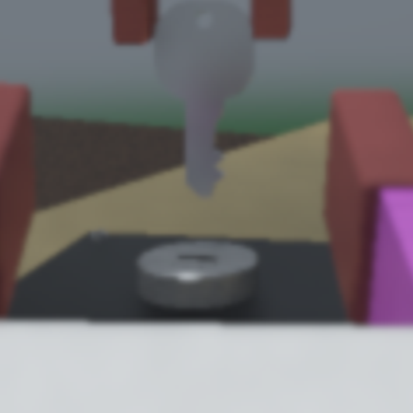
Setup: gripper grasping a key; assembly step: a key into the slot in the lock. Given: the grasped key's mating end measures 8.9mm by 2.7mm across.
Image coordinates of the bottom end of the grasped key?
(206, 196)
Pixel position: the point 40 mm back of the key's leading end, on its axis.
(204, 22)
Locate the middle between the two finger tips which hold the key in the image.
(204, 36)
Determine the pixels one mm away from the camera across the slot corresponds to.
1.2
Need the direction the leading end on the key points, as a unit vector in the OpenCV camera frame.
[0.01, 1.00, 0.07]
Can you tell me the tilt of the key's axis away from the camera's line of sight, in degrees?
82.9°
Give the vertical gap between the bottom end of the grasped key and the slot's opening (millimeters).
14 mm
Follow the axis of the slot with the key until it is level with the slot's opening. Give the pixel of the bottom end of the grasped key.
(208, 256)
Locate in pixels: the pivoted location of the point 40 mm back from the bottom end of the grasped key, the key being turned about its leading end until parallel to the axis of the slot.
(199, 22)
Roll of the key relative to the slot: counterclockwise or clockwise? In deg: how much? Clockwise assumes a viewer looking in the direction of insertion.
Can't tell exactly from this view: probably between 14.0° clockwise and 29.0° counterclockwise. I'd look again from closer, or from another side.
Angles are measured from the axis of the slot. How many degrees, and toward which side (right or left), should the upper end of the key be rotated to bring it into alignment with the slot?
1.8° to the left
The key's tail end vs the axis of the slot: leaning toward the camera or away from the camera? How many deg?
Away, 5.9°
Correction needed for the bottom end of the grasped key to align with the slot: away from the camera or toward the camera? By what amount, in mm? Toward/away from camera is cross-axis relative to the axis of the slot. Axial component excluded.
Unclear from this view: probably between 7 mm toward and 6 mm away. I'd look again from closer, or from another side.
